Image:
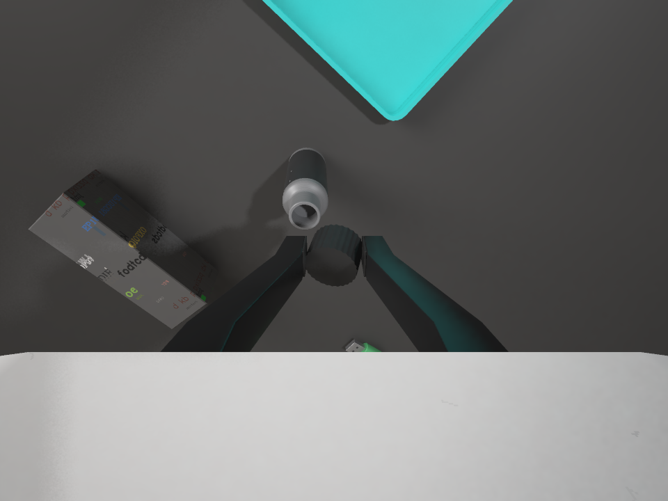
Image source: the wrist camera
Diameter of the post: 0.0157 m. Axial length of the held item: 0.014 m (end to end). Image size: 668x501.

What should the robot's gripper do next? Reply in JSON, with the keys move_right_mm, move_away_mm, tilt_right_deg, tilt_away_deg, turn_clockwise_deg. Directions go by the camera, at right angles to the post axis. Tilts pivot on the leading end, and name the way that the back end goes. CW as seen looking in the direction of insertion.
{"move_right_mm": -14.9, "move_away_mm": 3.2, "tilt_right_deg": 16, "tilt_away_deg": -11, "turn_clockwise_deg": 0}
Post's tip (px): [304, 216]
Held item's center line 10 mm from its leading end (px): [332, 261]
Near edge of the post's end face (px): [303, 201]
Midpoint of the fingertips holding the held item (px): [334, 247]
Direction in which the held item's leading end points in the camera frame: [0.23, -0.67, 0.71]
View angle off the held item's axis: 44°
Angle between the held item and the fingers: 24°
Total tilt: 19°
